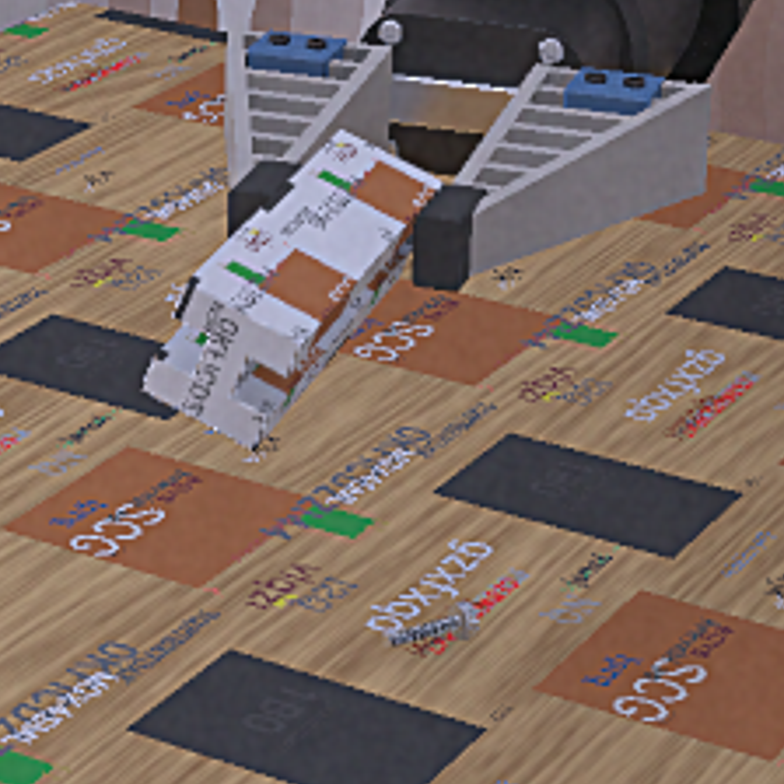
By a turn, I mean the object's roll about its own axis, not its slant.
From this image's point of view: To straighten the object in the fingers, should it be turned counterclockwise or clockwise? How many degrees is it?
counterclockwise, 21 degrees
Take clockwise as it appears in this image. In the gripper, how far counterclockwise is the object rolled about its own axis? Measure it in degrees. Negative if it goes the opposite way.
-21
